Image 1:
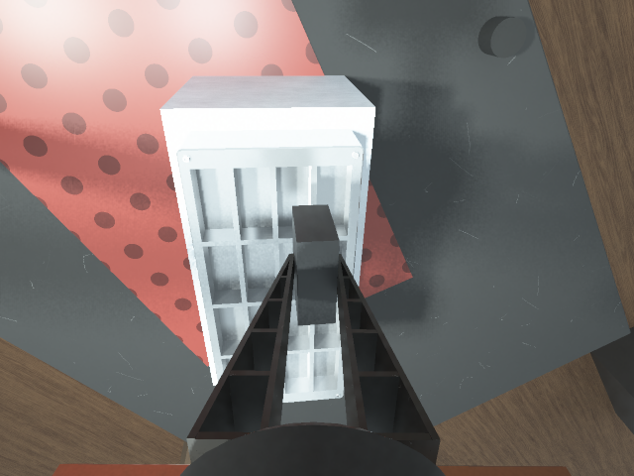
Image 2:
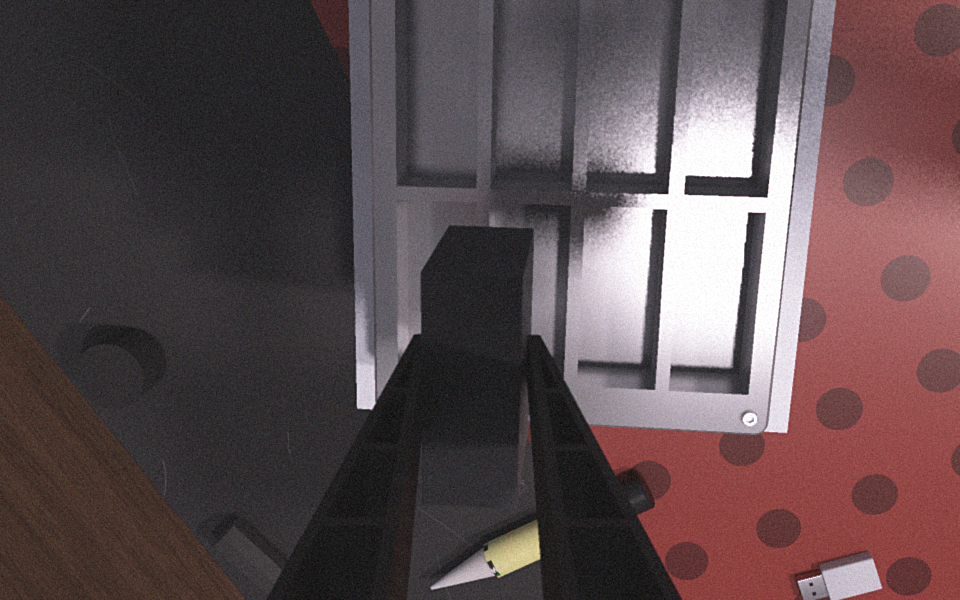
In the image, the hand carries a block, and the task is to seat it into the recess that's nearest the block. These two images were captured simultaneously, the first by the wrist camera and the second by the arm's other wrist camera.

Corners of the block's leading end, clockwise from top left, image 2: (449, 225), (534, 228), (528, 426), (448, 422)
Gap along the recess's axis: 0.0426 m
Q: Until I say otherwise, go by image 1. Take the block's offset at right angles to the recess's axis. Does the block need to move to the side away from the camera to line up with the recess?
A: No
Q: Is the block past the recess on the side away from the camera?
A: Yes
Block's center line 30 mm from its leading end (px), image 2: (475, 379)
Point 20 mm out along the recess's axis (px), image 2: (523, 317)
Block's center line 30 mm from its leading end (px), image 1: (315, 275)
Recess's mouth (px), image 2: (527, 296)
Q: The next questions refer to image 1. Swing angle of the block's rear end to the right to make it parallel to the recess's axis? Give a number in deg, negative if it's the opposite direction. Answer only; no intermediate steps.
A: 0
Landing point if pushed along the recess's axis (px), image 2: (505, 281)
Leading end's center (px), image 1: (309, 244)
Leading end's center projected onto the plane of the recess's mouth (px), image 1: (303, 209)
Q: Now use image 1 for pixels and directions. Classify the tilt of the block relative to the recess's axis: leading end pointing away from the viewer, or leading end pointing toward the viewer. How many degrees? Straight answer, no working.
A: Away, 2 degrees
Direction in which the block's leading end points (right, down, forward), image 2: [0.11, -0.30, 0.95]
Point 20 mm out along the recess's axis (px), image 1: (296, 219)
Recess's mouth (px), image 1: (294, 204)
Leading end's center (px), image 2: (490, 328)
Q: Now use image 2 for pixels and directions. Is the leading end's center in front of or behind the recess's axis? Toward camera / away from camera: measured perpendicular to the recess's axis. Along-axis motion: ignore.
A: In front
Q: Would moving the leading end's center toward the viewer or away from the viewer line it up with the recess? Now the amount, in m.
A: Away, 0.0023 m
